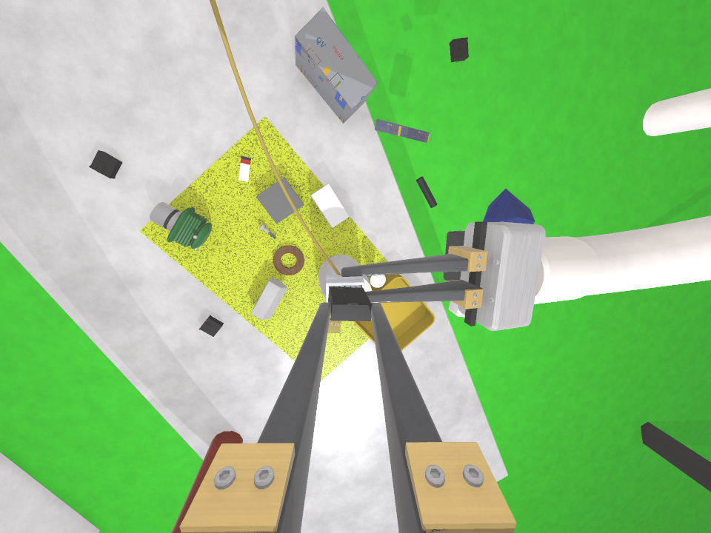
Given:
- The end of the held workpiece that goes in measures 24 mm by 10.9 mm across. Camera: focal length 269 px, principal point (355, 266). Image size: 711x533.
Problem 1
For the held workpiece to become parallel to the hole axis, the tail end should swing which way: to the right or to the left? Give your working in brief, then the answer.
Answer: Leading end at (345, 294)
20 mm back along its center line: (350, 308)
If it were straight, that would be at (347, 304)
The difference has a component of 2.4 px to the right
At about 1.58 px/mm, that's 2.4 / 1.58 = 1.5 mm
Its tail end leans asin(1.5 / 20) = 4° that way, so its leading end points to the left
Answer: left
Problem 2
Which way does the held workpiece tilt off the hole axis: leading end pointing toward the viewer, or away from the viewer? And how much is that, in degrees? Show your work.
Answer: If it were straight, the held workpiece would be seen about 19° from end-on
It's seen about 28° from end-on
Its tail end leans 28 - 19 = 9° away from the viewer, so its leading end points toward the viewer
Answer: 9 degrees toward
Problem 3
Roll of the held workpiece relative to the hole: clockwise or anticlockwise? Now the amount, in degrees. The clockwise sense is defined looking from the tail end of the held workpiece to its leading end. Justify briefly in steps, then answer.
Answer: Across its leading end, its midline runs from (328, 293) to (362, 294)
Matched to the hole, that would run from (328, 295) to (362, 293)
So it's rolled about 6° clockwise
Answer: 6 degrees clockwise
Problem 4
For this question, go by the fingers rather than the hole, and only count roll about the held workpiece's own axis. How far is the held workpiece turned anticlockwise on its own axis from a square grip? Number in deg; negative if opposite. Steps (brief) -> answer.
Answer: Across its leading end, its midline runs from (328, 293) to (362, 294)
Square in the fingers, that would run from (328, 295) to (362, 292)
So it's rolled about 7° clockwise
Answer: -7
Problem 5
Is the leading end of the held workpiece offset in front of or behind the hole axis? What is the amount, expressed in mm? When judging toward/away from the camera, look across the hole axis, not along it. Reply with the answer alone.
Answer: 2.5 mm in front
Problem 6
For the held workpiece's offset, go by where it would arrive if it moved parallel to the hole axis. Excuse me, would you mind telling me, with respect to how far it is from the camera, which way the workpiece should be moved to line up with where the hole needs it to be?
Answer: Farther from the camera
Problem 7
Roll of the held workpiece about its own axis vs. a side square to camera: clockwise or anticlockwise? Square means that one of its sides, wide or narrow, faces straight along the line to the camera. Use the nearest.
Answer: clockwise
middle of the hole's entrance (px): (345, 292)
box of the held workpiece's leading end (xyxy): [327, 286, 363, 301]
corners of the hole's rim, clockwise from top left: (328, 285), (362, 285), (362, 299), (329, 300)
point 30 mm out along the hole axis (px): (348, 308)
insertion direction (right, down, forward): [-0.09, -0.23, 0.97]
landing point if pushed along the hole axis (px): (344, 289)
